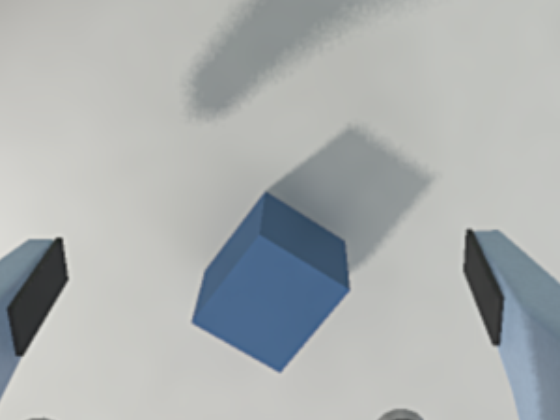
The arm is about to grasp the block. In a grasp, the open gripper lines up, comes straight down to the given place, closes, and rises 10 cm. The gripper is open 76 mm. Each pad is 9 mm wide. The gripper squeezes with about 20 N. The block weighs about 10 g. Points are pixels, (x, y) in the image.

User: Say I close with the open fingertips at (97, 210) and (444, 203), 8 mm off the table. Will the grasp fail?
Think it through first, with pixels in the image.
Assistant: Way in: clear.
The fingers overlap it by 12 mm from their tips.
They meet a corner or a slope.
That's too steep for friction to hold.
Answer: Yes
